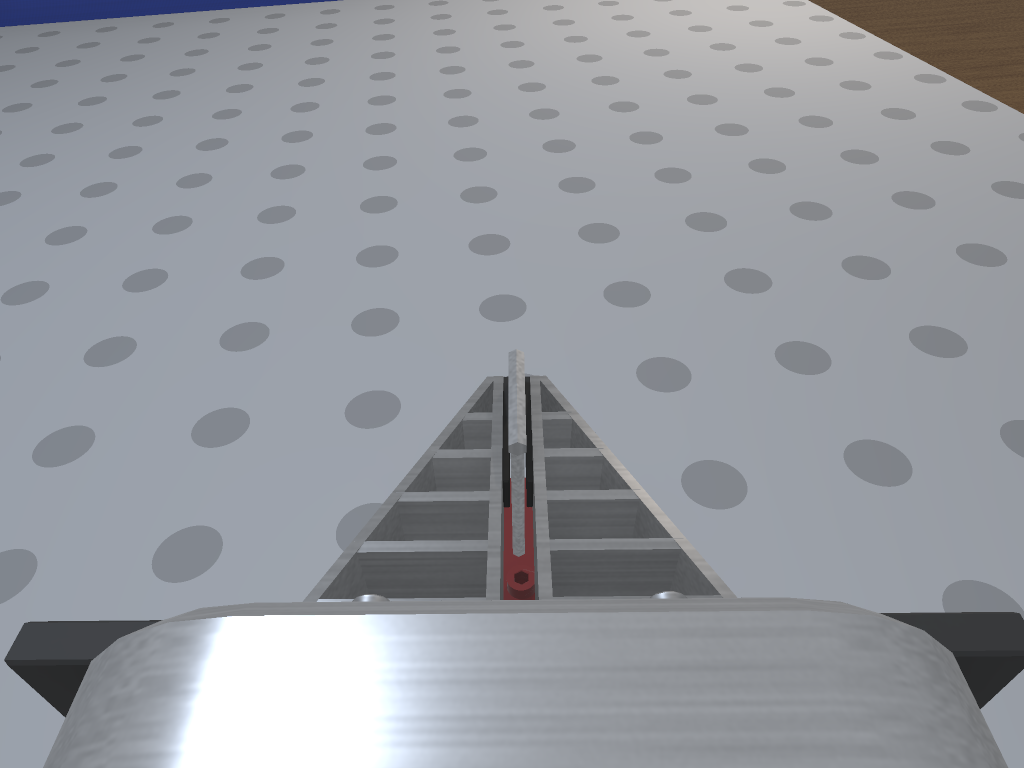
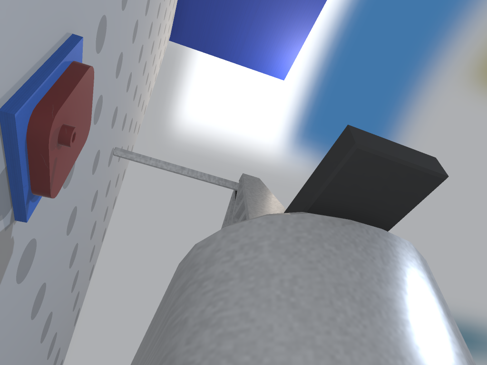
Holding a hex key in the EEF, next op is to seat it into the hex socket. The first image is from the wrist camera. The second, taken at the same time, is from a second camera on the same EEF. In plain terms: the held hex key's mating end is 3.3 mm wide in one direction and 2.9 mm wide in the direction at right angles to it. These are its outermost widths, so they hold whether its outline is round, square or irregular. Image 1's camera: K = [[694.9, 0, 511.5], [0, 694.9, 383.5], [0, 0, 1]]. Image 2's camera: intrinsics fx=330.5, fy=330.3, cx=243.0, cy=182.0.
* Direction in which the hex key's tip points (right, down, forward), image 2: [-0.93, -0.27, -0.26]
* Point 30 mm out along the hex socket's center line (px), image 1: [516, 504]
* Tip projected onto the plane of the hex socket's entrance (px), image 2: [71, 140]
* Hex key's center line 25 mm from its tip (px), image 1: [518, 486]
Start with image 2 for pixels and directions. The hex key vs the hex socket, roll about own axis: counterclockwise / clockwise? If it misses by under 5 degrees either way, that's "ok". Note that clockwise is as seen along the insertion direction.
ok
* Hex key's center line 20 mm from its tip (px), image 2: [168, 166]
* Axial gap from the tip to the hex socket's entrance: 14.5 mm
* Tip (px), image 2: [114, 151]
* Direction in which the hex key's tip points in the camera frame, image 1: [0.01, 0.73, 0.68]
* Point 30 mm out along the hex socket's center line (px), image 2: [157, 158]
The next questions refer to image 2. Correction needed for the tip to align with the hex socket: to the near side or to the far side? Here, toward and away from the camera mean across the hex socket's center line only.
Far side
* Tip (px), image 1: [518, 551]
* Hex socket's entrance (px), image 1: [521, 577]
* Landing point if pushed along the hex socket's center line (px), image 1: [520, 584]
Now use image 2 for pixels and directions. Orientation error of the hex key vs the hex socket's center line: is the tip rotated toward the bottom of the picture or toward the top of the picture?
Up
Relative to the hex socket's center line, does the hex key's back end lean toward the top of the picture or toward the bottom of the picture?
Down
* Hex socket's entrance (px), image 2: [73, 137]
